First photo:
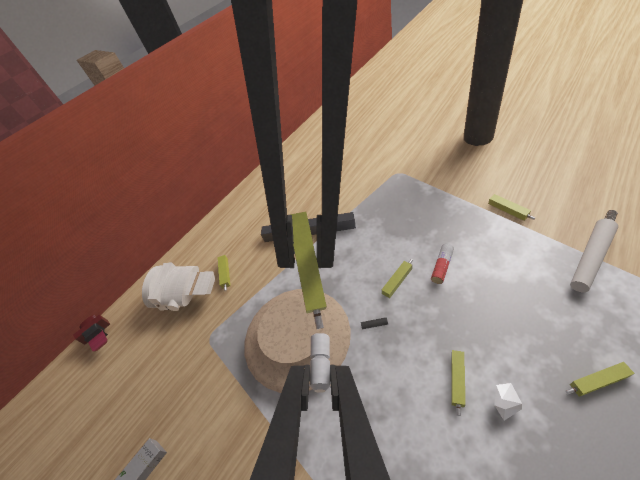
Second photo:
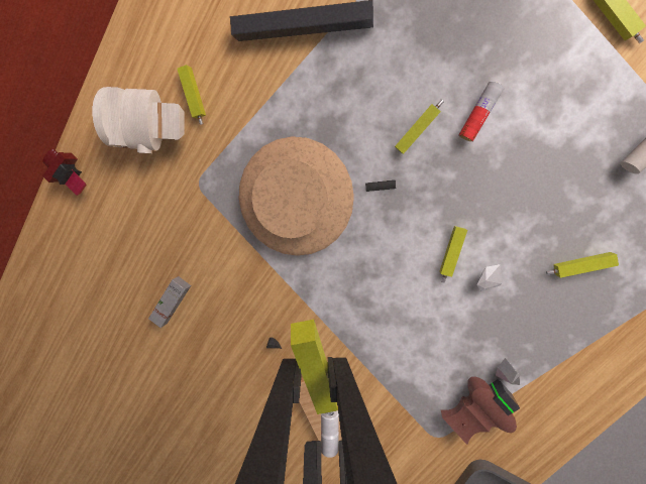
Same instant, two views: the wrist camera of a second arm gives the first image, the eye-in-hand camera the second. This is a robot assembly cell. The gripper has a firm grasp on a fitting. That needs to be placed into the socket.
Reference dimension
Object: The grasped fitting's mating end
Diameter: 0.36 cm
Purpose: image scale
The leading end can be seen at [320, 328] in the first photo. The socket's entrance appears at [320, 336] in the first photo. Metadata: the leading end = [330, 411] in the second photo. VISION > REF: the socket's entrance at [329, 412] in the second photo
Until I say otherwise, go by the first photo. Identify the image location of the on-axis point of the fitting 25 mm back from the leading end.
[309, 277]
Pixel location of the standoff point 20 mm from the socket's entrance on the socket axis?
[320, 298]
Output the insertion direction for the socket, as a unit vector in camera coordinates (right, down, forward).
[0.00, 0.79, -0.62]
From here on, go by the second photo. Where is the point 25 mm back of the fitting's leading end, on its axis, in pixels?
[319, 380]
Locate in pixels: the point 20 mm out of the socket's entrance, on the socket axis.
[329, 376]
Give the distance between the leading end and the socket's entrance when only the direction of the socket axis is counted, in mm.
2.8
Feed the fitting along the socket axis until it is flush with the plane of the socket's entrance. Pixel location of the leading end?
[330, 416]
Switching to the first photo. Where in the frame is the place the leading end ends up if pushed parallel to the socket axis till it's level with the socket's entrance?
[320, 334]
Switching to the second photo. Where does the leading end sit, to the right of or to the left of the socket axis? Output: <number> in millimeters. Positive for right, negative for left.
0.2
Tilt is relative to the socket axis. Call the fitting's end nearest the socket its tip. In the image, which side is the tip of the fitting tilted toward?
Right
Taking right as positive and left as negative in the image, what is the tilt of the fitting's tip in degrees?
11°
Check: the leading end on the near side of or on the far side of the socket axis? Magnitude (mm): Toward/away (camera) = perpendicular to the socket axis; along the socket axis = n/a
2.7 mm to the near side
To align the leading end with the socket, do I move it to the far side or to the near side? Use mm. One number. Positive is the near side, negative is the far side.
-2.7
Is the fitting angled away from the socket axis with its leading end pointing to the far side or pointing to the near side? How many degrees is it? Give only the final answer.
21 deg to the far side
